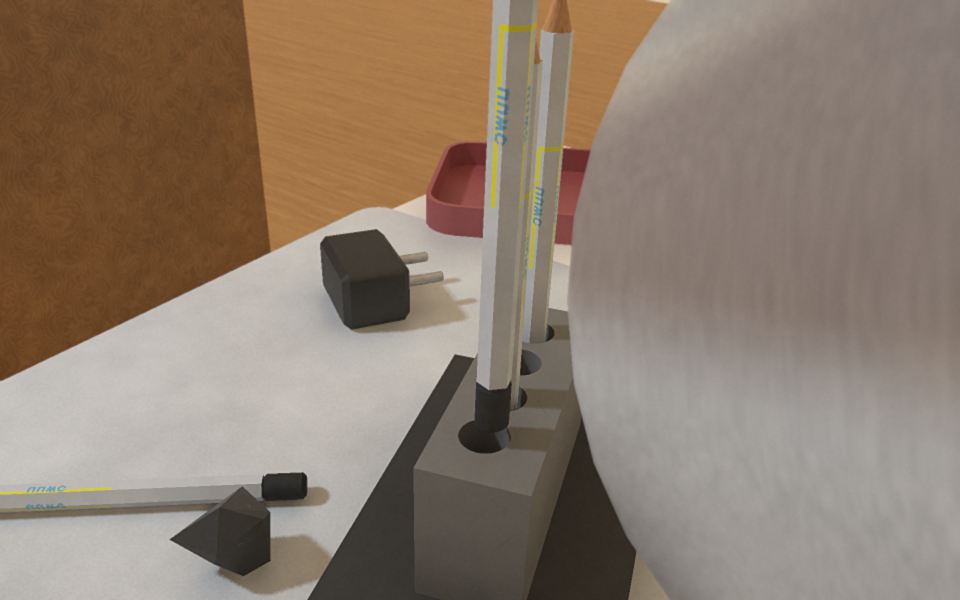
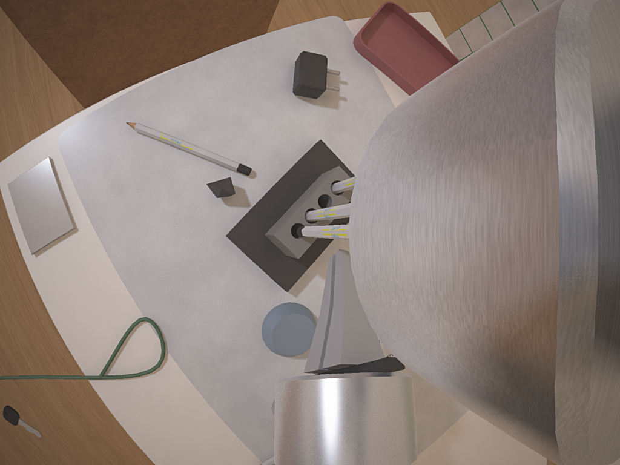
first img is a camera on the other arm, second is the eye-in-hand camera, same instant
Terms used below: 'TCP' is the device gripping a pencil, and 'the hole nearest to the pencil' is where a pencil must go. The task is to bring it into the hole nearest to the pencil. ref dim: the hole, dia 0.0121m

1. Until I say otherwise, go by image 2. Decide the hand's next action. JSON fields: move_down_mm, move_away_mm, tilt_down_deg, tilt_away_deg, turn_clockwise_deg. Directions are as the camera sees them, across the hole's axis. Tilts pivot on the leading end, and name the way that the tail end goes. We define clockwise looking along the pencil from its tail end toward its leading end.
{"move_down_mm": -0.7, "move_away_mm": -1.3, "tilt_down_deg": 0, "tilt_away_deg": 0, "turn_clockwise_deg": 0}
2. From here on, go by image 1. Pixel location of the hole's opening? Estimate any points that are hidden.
(484,435)
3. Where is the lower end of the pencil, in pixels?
(491,424)
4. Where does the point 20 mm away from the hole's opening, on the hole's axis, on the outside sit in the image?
(487,364)
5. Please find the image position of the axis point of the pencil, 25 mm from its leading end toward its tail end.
(496,331)
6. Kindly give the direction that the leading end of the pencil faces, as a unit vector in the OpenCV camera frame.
[-0.04, 0.86, 0.51]
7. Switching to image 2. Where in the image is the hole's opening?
(298,230)
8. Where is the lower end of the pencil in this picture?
(301,231)
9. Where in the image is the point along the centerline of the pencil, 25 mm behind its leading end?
(312,231)
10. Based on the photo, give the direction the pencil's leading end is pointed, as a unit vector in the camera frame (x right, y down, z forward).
[-0.32, 0.00, 0.95]
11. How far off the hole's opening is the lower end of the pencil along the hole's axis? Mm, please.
3.4 mm
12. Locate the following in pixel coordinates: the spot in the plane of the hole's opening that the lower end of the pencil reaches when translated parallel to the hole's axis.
(300,231)
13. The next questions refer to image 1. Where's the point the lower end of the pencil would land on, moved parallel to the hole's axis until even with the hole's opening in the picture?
(490,436)
